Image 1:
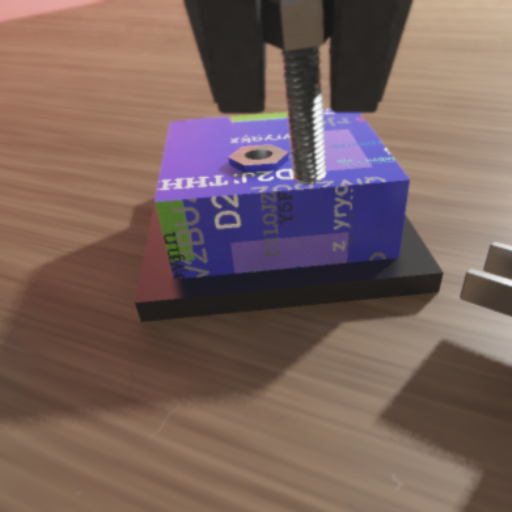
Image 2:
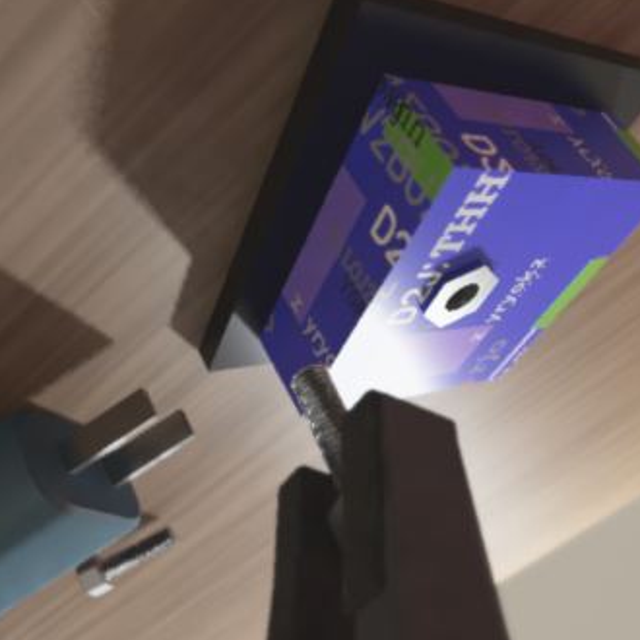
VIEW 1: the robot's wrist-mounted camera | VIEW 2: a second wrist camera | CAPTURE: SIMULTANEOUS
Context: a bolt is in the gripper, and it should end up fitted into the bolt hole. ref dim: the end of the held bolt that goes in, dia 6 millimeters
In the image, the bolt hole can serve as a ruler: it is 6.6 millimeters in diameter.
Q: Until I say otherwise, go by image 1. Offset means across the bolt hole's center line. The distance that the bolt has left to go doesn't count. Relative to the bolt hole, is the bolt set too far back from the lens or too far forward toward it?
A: Too far forward toward the lens, 28.5 mm.
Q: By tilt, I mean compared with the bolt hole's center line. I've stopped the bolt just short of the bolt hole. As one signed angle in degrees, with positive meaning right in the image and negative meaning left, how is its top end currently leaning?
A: -4°
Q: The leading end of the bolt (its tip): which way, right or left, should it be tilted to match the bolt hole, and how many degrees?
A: Left, 4°
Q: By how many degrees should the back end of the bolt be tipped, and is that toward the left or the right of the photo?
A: 4°, toward the right.
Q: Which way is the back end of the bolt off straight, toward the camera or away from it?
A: Toward the camera, by 9°.
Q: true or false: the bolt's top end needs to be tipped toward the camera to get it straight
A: false
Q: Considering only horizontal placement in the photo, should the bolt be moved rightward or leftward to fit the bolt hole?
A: It should be moved leftward.
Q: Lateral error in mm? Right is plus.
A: 10.1 mm
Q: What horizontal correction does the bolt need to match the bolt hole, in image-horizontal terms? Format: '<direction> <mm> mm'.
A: left 10.1 mm
